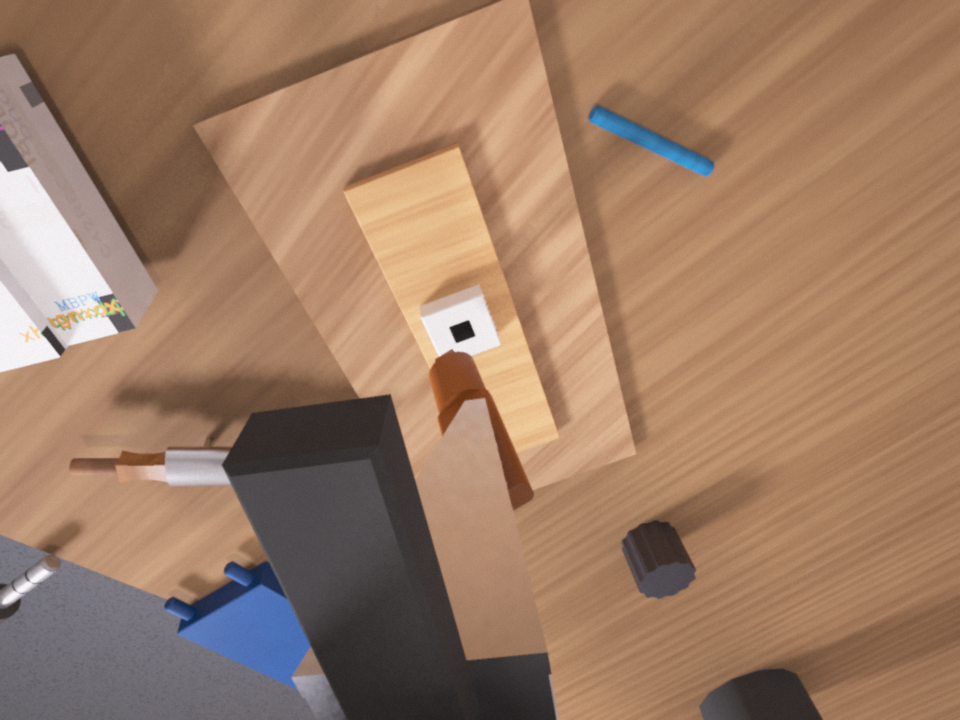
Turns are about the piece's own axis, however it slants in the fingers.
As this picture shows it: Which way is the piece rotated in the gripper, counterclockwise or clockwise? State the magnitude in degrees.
20° counterclockwise

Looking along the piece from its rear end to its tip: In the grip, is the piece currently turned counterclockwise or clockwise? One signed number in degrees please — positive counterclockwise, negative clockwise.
20

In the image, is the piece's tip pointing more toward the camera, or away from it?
Away

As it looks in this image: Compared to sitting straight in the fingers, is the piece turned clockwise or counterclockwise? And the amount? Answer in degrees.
20° counterclockwise
